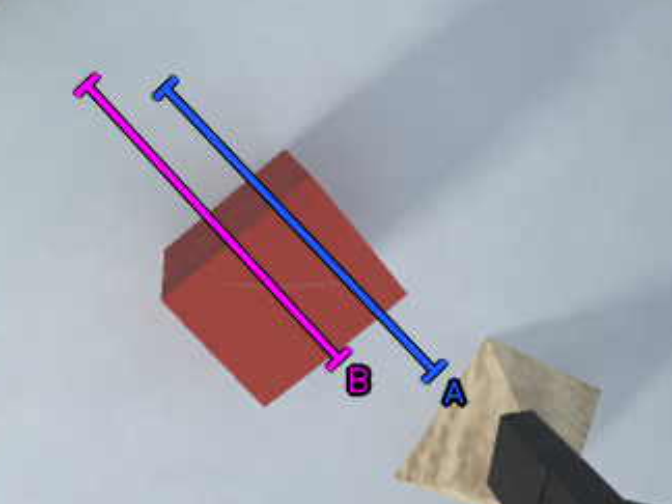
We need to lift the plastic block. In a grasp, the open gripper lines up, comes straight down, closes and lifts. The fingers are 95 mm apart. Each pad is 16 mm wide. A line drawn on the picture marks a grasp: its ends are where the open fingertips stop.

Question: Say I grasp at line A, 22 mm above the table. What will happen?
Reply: It's held firmly, and lifts cleanly.
